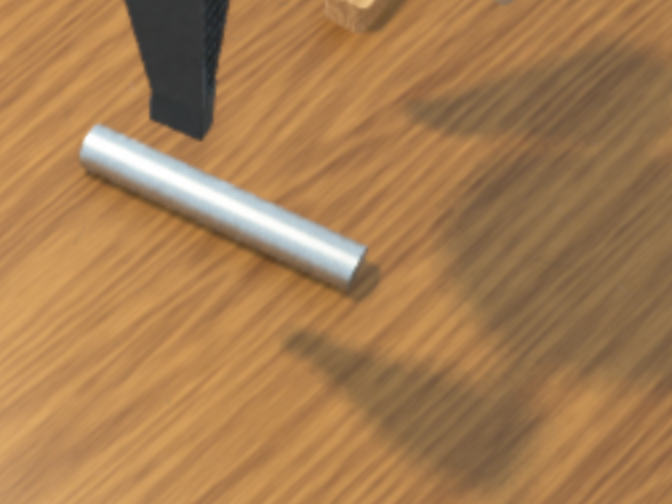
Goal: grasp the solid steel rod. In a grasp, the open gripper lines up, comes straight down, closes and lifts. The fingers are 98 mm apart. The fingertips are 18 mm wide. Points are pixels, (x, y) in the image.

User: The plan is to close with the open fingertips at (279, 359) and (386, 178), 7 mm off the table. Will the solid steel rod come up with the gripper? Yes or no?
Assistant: Yes
